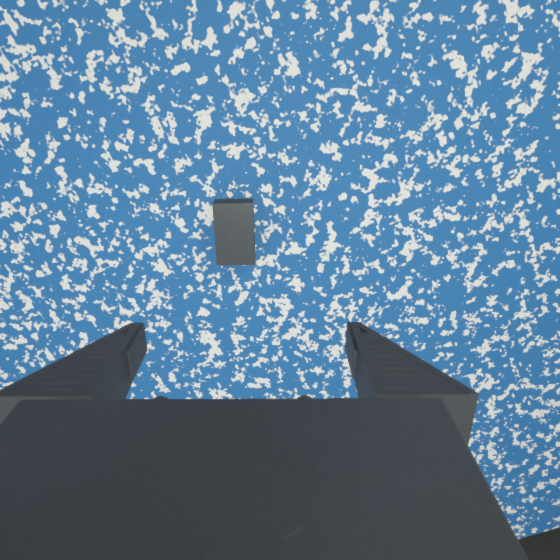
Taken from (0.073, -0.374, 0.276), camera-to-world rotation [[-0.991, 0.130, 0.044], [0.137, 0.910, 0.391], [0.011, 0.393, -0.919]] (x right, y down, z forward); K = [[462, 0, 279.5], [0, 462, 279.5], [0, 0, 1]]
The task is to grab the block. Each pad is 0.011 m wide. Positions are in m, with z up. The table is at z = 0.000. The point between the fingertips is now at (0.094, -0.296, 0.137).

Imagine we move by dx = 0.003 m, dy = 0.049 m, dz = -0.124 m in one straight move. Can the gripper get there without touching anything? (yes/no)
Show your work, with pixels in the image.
Path of the gripper's tip: (246, 336) to (265, 304)
Height above the table: 0.137 m to 0.013 m
Nothing is in the way.
Answer: yes
